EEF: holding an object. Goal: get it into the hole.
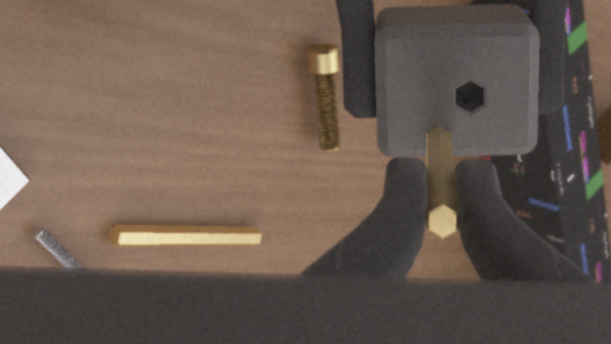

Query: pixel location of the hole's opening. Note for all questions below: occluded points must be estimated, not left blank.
(470, 97)
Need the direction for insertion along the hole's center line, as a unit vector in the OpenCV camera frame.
[0.00, -0.32, 0.95]
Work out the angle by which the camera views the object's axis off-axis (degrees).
15.7 degrees
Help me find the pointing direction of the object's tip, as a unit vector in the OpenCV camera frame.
[0.03, -0.30, 0.95]
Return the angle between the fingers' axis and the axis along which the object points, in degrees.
0.0 degrees
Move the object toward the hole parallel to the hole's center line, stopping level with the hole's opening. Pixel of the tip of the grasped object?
(438, 139)
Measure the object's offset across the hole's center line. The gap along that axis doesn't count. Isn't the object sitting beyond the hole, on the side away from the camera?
Yes
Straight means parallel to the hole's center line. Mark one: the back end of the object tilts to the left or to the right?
left
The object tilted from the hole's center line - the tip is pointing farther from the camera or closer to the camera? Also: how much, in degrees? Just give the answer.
farther, 1.4 degrees
